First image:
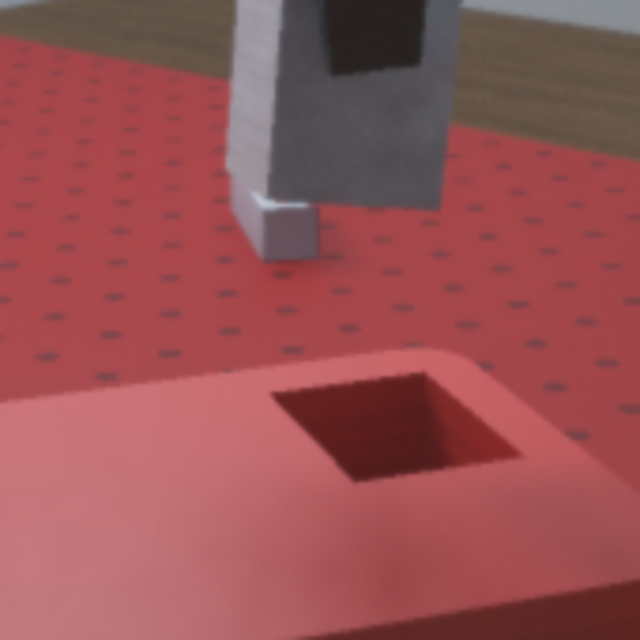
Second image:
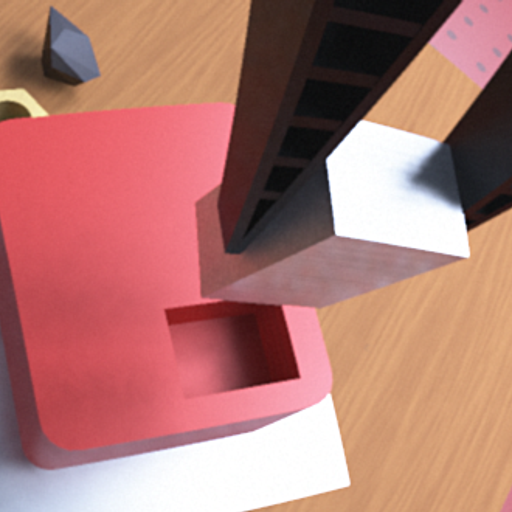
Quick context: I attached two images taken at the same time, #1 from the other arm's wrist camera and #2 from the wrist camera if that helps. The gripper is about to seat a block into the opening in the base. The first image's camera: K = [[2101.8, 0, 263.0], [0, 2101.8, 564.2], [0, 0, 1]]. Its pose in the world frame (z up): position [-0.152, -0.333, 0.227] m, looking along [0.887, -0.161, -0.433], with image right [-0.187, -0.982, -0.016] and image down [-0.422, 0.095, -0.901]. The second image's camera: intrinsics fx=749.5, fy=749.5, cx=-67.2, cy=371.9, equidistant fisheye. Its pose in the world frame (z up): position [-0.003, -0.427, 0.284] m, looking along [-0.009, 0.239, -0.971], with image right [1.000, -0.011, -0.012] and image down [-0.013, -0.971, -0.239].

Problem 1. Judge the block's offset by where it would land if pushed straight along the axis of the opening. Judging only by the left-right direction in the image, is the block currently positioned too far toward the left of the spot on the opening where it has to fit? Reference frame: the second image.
Yes
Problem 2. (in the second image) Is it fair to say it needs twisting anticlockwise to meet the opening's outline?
Yes
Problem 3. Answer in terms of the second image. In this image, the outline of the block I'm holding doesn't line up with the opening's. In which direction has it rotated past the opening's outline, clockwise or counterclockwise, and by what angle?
Clockwise, 9°.
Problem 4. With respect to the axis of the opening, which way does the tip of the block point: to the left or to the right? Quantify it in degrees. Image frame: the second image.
left, 8 degrees
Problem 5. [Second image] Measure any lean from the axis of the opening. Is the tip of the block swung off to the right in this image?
No.
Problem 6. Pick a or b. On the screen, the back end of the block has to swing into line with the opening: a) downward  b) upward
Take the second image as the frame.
b
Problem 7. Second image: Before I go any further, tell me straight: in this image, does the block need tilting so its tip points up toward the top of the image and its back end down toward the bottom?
No
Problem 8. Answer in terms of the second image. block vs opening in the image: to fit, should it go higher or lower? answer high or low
low
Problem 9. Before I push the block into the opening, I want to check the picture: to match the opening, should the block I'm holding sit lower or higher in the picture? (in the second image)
lower
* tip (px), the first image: [327, 190]
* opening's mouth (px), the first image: [391, 423]
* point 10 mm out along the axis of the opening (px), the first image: [392, 338]
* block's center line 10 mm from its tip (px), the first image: [336, 90]
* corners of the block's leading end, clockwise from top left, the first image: [225, 170], [382, 179], [440, 212], [265, 201]
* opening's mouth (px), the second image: [234, 344]
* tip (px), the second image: [259, 256]
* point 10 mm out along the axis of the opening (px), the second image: [252, 330]
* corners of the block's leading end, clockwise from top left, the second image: [194, 202], [311, 219], [319, 308], [200, 298]
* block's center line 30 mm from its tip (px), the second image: [361, 204]
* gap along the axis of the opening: 28.4 mm
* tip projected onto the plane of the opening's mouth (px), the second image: [209, 306]
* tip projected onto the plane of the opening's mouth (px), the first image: [328, 446]
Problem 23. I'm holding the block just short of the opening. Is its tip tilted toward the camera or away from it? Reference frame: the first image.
Toward the camera.
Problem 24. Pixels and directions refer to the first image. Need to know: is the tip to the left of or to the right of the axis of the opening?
left
